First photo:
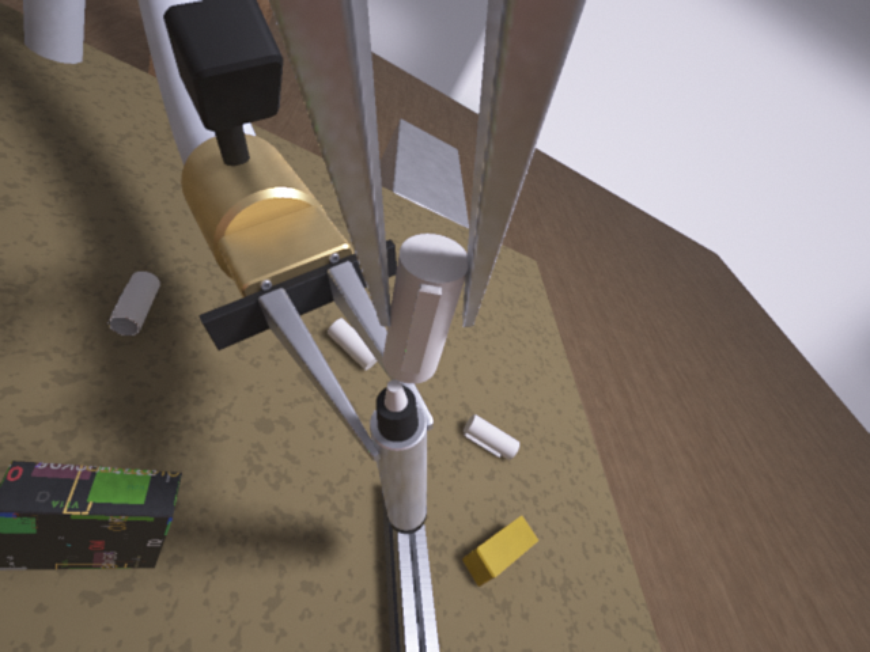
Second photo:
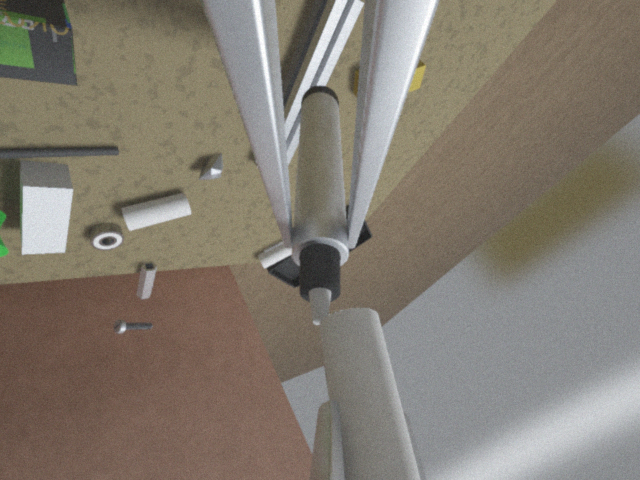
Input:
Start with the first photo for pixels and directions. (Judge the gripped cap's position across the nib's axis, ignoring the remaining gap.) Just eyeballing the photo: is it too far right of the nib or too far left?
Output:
It's too far right.
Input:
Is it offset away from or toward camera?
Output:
Away
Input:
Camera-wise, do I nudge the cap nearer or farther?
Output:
nearer
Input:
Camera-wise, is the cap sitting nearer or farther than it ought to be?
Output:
farther
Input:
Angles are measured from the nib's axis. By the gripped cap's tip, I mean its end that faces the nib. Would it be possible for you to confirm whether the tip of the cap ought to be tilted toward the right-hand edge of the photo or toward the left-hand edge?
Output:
It ought to be tilted toward the right-hand edge.
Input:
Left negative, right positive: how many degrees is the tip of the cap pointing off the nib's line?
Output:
-9°
